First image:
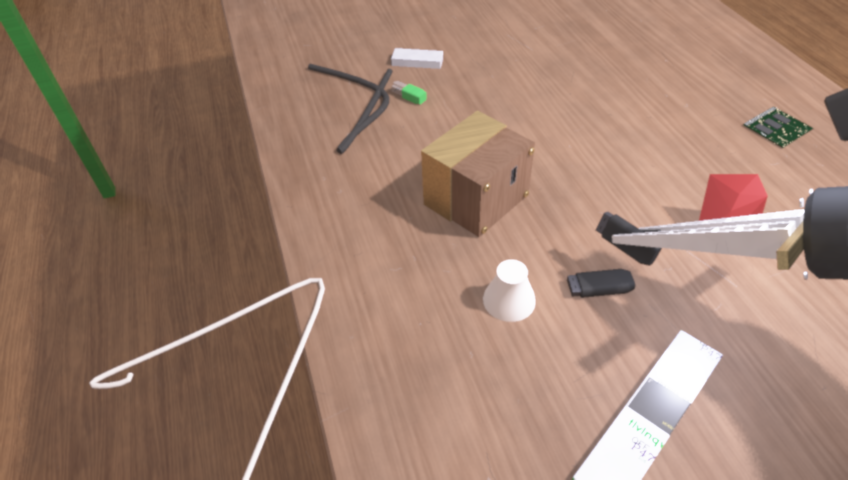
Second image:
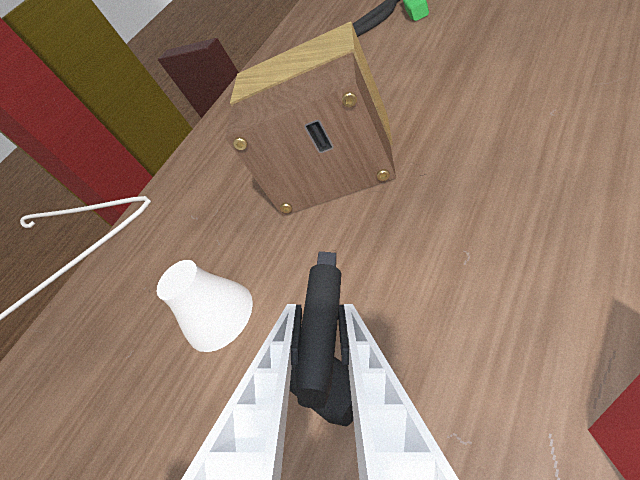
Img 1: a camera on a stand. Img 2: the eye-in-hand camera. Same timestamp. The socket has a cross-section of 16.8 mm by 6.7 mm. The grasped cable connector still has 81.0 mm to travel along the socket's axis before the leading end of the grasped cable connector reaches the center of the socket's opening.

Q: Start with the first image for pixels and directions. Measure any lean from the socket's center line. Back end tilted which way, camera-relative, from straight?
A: Toward the camera.

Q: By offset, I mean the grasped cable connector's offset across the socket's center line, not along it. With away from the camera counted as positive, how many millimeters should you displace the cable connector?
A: -2.2 mm

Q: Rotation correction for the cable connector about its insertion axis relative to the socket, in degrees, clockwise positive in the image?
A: -25

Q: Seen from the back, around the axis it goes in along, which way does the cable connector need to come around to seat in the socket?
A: Counterclockwise

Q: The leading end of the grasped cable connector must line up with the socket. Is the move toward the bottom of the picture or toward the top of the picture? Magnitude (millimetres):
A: 2.5 mm down

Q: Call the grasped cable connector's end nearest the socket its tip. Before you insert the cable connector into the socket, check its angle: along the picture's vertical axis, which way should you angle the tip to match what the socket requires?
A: Down

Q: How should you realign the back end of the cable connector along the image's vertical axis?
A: Tilt it up

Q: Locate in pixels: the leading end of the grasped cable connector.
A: [601, 220]

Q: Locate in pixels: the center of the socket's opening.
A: [513, 175]

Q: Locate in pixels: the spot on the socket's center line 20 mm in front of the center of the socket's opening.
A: [533, 186]

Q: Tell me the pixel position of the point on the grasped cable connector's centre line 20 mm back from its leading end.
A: [623, 235]

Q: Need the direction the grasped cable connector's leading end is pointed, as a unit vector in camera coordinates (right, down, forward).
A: [-0.65, -0.55, 0.53]

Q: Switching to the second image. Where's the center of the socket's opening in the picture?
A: [319, 136]

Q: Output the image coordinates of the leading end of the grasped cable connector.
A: [327, 265]

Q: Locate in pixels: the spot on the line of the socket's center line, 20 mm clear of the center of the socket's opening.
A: [319, 162]

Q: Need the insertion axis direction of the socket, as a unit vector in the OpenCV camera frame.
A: [0.00, -0.74, 0.67]

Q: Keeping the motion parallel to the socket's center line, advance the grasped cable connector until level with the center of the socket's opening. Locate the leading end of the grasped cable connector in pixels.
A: [325, 134]

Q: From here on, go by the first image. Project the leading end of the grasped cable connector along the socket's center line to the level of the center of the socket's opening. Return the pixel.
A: [516, 173]
